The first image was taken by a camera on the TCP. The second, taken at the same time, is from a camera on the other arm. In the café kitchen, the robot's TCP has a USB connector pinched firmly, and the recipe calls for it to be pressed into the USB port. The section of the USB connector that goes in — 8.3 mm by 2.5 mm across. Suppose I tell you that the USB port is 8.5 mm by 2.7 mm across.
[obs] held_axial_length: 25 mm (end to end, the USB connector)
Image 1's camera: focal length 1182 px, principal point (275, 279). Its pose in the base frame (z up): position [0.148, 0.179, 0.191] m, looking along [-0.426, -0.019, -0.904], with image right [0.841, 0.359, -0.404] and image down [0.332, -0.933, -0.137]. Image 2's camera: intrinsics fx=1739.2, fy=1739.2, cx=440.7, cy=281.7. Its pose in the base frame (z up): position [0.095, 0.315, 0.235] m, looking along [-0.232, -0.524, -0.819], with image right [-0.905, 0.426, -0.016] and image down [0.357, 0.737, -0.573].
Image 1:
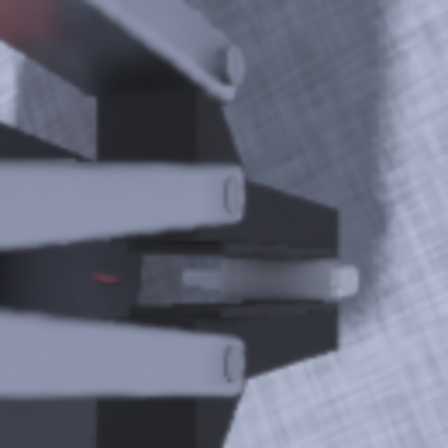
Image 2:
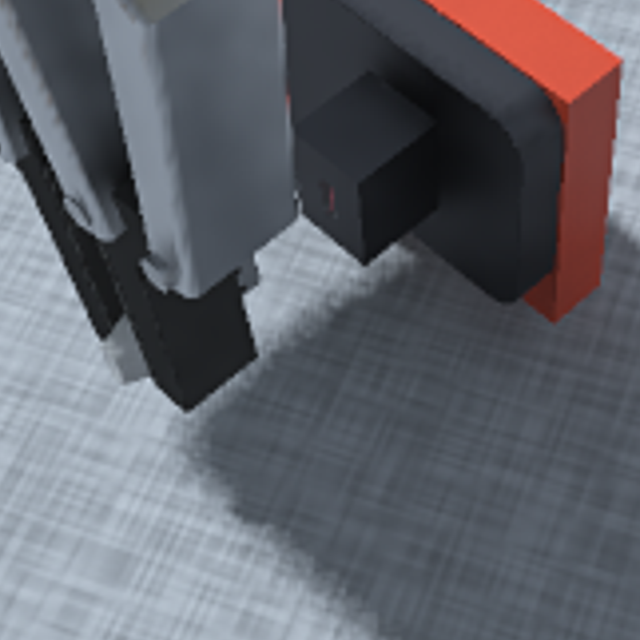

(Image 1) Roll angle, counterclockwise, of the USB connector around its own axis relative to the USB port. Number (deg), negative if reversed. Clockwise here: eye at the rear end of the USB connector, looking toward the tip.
7.9
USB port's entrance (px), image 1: (108, 277)
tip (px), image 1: (194, 278)
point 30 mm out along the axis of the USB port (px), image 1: (282, 277)
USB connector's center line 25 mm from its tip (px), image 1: (347, 281)
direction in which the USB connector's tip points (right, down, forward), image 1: [-0.91, -0.02, 0.41]
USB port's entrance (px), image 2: (327, 199)
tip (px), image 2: (252, 262)
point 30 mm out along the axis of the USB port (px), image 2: (169, 321)
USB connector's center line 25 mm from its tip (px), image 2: (113, 365)
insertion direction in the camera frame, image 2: [0.71, -0.58, 0.40]
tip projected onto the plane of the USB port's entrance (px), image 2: (328, 203)
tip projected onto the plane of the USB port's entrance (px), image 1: (111, 278)
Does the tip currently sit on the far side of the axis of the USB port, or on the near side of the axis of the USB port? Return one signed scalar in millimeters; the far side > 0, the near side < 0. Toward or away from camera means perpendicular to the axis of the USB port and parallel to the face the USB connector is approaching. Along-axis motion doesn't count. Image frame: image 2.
1
